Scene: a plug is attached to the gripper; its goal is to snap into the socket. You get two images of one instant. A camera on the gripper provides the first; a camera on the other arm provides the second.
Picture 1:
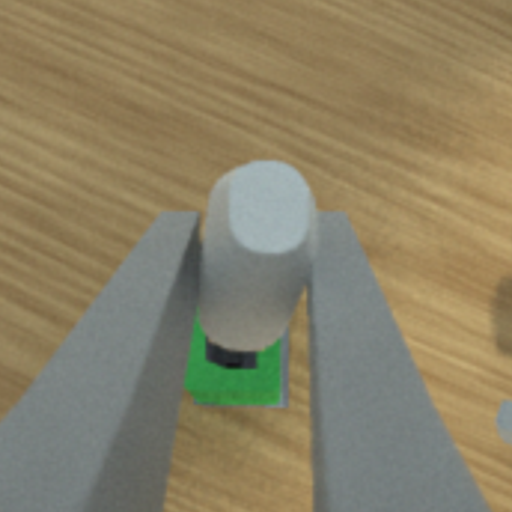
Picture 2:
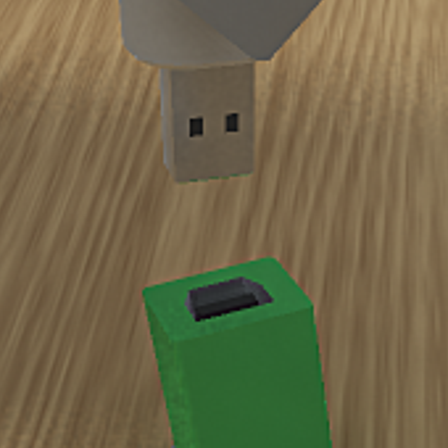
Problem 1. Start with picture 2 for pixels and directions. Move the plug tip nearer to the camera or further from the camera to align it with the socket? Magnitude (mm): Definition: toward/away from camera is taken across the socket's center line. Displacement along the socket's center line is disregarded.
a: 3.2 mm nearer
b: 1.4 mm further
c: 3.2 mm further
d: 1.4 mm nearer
b
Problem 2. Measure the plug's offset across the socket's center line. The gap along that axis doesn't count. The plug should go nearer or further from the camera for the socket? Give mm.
Further, 1.4 mm.
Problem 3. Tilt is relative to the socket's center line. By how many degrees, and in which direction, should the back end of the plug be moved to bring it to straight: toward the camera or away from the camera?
6.3°, away from the camera
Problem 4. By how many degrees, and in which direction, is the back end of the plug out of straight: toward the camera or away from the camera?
6.3°, toward the camera
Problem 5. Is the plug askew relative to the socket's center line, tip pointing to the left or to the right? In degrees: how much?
left, 7.4°
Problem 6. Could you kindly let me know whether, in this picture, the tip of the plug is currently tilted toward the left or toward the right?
The tip is tilted toward the left.
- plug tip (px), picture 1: [235, 322]
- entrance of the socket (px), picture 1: [231, 341]
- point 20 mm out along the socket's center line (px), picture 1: [222, 316]
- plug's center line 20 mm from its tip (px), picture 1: [249, 274]
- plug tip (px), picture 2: [205, 164]
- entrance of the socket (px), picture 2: [225, 297]
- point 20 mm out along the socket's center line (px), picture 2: [192, 113]
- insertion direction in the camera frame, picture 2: [0.10, 0.82, 0.56]
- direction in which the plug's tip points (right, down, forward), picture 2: [-0.04, 0.77, 0.64]
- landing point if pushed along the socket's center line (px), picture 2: [229, 302]
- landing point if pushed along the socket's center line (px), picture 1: [241, 341]
